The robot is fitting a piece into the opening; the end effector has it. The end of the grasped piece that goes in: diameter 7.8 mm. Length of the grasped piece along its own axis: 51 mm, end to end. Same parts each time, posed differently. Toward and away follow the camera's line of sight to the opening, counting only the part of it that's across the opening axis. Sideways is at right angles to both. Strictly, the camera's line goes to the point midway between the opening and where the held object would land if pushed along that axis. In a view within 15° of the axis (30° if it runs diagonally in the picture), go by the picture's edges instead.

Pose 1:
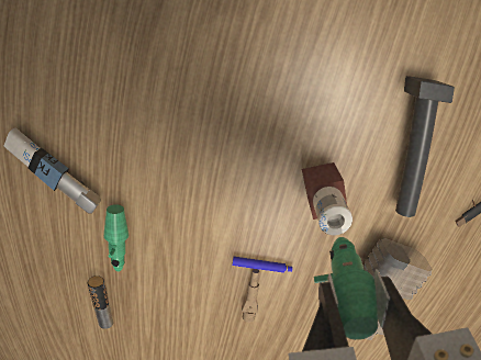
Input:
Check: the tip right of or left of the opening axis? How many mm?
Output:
Left, 1.1 mm
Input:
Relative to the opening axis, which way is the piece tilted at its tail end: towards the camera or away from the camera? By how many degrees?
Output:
Towards, 2 degrees
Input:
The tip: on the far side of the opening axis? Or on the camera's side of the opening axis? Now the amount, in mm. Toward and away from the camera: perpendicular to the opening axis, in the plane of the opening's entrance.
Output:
Camera's side, 1.3 mm
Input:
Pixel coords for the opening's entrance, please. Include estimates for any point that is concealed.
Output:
[336, 221]
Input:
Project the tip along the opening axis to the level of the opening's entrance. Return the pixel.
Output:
[333, 220]
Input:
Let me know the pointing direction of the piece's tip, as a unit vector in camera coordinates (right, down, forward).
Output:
[0.01, -0.54, 0.84]

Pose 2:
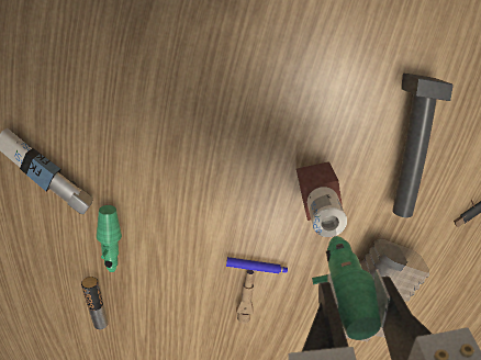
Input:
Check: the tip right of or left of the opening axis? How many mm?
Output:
0.0 mm
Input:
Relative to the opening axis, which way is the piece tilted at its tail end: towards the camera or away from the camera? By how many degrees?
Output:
0 degrees
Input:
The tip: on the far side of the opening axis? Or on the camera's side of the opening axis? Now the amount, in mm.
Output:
0.0 mm
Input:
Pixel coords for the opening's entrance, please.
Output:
[330, 223]
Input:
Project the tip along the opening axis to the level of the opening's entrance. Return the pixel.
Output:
[330, 223]
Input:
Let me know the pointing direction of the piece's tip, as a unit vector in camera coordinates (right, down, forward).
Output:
[-0.06, -0.55, 0.84]

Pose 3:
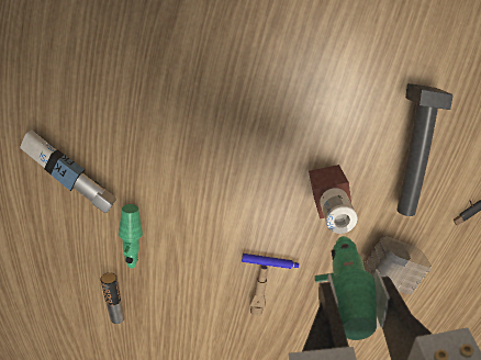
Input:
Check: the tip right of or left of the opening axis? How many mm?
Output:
Left, 3.0 mm
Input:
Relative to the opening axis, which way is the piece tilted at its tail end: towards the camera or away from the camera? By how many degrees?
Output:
Towards, 2 degrees
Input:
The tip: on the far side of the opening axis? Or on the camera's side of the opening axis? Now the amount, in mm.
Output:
Camera's side, 9.6 mm
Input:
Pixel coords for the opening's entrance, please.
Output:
[342, 220]
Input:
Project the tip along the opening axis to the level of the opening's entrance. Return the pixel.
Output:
[331, 208]
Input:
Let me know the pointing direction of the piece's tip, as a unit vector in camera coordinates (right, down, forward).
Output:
[0.04, -0.55, 0.84]
